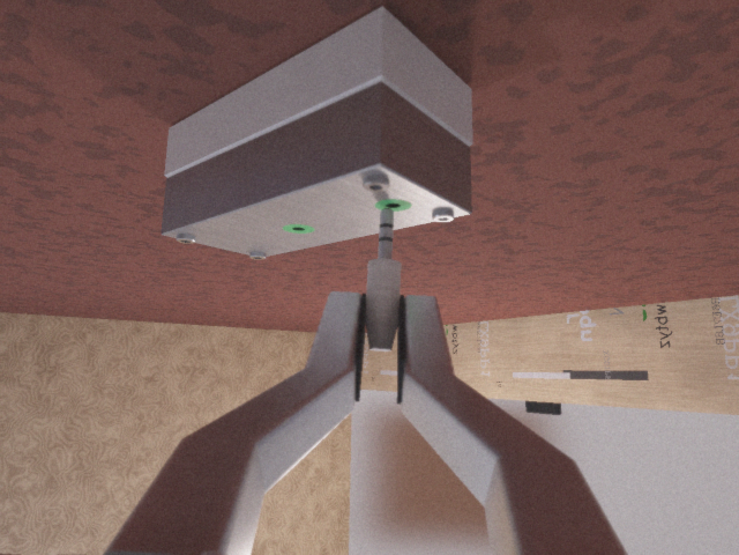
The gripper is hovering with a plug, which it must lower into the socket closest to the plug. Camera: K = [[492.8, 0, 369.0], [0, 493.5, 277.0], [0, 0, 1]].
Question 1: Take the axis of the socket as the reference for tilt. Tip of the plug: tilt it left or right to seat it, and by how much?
Left by 2.1°
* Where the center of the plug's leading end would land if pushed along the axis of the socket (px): (387, 206)
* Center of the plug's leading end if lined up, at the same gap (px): (393, 208)
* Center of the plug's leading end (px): (387, 210)
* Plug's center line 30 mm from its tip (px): (381, 327)
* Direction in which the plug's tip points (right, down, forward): [0.05, -0.97, 0.24]
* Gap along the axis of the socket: 0.9 mm
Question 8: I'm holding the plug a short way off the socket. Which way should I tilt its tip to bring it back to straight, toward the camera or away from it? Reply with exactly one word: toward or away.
toward
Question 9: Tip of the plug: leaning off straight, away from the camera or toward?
Away
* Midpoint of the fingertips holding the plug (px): (382, 315)
